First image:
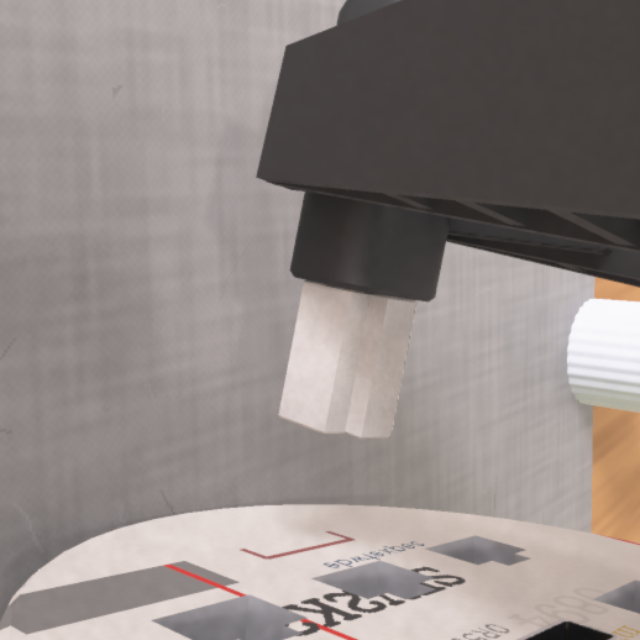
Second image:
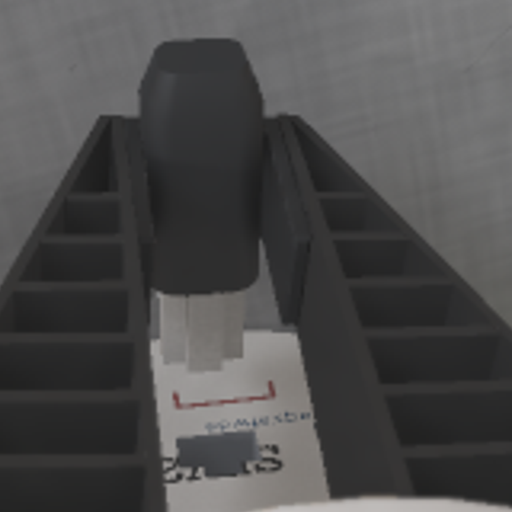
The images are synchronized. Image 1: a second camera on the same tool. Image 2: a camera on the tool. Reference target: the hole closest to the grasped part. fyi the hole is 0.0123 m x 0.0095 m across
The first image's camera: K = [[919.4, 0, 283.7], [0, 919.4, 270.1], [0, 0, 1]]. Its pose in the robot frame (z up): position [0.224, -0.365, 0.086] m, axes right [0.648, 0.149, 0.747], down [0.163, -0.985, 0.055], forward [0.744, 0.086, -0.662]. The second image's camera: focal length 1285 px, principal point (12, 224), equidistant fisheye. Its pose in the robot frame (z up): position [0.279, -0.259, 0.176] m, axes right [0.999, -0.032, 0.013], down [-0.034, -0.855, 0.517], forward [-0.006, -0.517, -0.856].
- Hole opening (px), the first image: (374, 578)
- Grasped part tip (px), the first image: (336, 425)
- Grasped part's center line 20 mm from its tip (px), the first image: (370, 244)
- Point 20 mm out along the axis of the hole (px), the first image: (392, 388)
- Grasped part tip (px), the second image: (200, 347)
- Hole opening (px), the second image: (218, 449)
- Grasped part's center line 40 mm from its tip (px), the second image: (200, 118)
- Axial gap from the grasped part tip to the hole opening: 15 mm
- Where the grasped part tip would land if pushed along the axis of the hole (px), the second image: (203, 425)
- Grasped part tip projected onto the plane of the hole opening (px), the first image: (322, 565)

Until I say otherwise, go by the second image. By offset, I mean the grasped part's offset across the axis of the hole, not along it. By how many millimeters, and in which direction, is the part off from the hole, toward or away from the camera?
6 mm away from the camera

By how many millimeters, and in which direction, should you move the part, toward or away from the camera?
6 mm toward the camera

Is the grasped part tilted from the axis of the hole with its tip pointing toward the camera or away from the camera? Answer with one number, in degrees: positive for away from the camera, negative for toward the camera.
6

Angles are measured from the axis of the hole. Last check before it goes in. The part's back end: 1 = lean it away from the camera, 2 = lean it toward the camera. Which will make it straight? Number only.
1

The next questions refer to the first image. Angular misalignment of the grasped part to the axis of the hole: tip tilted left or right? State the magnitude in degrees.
Left, 5°

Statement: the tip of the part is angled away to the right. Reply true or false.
false
